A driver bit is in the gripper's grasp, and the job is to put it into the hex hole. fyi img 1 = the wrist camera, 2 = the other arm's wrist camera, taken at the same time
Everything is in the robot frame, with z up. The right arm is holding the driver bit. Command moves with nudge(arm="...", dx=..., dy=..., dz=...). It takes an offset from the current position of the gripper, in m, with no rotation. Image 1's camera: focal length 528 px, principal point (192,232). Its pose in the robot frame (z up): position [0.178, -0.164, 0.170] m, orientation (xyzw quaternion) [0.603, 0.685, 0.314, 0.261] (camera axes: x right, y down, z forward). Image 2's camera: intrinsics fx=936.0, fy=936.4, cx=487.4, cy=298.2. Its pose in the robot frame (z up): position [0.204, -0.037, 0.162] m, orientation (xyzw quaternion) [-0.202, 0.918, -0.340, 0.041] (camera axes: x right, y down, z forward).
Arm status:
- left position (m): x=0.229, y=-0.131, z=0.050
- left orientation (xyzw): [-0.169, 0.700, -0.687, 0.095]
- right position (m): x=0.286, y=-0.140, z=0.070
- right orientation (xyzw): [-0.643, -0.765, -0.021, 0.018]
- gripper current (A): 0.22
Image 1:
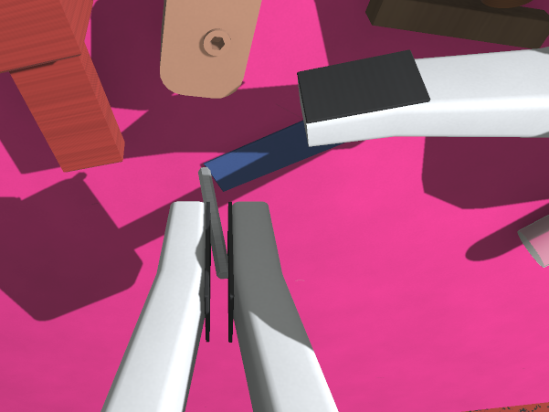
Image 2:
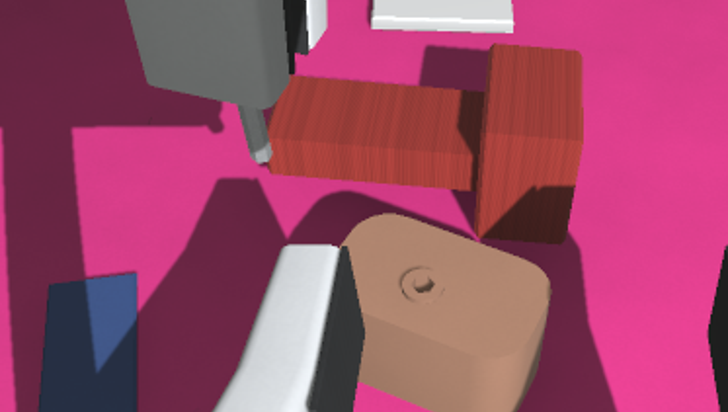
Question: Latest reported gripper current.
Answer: 0.22 A
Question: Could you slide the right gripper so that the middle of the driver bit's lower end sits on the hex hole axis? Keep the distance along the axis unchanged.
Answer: nudge(arm="right", dx=-0.033, dy=0.000, dz=0.000)
